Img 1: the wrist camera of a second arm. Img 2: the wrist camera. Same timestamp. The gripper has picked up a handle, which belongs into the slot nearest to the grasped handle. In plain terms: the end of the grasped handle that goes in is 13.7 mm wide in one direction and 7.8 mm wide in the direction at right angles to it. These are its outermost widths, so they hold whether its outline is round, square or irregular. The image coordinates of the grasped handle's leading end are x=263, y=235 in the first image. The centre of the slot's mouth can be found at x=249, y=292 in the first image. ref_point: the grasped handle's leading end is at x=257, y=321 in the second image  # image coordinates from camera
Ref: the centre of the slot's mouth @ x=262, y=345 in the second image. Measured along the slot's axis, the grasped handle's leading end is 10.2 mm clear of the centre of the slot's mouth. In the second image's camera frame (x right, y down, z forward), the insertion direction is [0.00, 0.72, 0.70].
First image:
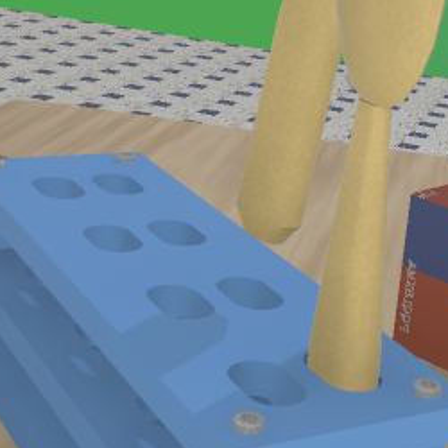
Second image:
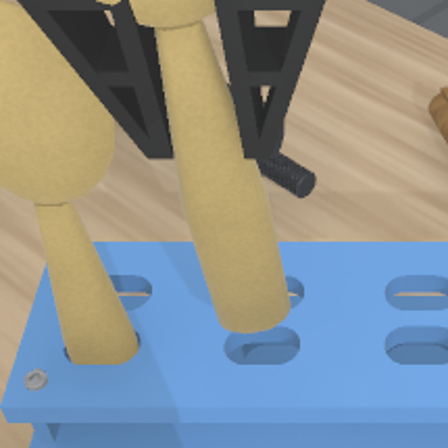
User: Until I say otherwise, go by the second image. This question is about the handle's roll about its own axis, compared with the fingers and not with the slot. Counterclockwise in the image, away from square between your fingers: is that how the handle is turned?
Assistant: Yes
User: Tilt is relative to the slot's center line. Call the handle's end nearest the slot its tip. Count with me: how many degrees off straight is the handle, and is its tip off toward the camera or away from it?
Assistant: 6 degrees, away from the camera.
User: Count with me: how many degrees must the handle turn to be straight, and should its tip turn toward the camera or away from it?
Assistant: 6 degrees, toward the camera.
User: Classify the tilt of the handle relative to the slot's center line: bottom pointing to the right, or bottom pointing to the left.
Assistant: right
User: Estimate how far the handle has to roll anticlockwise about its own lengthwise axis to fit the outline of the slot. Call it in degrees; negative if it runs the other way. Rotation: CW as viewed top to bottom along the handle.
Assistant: -12
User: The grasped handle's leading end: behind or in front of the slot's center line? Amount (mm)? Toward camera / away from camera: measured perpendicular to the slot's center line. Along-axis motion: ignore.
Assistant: in front, 2 mm
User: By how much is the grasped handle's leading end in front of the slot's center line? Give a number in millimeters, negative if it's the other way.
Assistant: 2
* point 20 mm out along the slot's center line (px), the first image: x=261, y=182
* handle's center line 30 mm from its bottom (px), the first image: x=301, y=69
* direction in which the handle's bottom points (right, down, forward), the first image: [-0.23, 0.97, 0.10]
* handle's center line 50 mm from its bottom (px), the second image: x=212, y=152
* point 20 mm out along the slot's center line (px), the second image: x=252, y=281
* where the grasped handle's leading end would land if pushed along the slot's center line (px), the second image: x=261, y=352
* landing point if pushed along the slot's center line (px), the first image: x=257, y=291
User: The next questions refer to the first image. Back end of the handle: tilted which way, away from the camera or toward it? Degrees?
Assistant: Away from the camera, 2°
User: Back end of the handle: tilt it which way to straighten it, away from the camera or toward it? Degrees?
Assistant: Toward the camera, 2°
